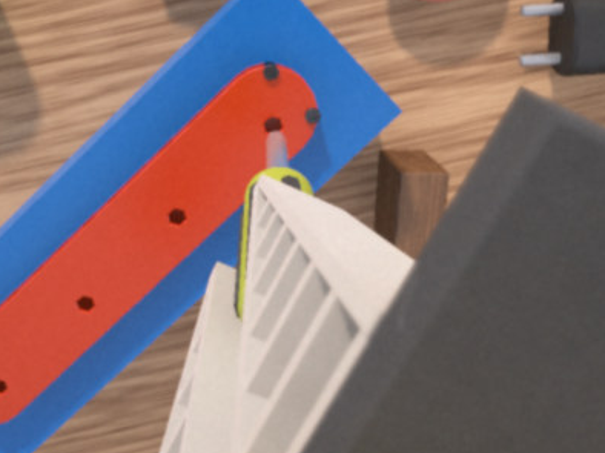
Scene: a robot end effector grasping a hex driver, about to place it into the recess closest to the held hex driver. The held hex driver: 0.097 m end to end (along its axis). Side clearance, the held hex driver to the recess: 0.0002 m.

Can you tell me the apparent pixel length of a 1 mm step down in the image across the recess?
3.2
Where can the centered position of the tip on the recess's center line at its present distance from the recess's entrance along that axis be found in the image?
[277, 137]
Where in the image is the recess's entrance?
[273, 126]
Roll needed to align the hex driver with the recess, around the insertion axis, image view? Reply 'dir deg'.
cw 21
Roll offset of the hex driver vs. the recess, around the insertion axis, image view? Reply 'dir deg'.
ccw 21
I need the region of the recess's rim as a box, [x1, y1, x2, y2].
[264, 117, 282, 135]
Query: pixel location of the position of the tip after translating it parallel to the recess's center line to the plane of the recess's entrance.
[272, 127]
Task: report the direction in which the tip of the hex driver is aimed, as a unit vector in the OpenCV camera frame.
[0.00, -0.34, 0.94]
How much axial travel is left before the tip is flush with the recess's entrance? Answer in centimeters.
Hard to tell from nearly end-on: probably 0.60 to 2.90 cm. A side view would settle it.
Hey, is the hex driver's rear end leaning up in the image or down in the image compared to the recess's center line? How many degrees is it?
5° down
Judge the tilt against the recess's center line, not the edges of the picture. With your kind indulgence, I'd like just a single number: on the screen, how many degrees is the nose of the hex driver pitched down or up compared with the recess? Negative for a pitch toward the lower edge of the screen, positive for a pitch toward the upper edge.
+5°
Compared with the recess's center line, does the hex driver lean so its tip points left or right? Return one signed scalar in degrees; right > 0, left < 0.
+3
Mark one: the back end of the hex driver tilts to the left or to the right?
left
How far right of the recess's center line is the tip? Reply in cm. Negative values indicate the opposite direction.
-0.04
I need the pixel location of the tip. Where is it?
[275, 139]
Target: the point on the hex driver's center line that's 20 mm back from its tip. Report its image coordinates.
[277, 162]
